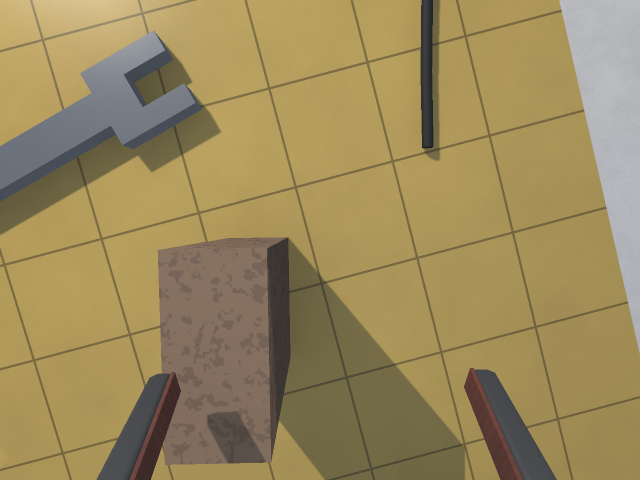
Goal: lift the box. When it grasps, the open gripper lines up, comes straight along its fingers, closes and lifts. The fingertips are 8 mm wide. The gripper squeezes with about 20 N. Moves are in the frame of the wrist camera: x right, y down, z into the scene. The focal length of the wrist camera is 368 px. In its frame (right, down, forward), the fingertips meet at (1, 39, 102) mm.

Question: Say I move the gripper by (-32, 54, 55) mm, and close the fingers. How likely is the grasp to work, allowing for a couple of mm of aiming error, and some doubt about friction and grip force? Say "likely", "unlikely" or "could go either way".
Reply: unlikely
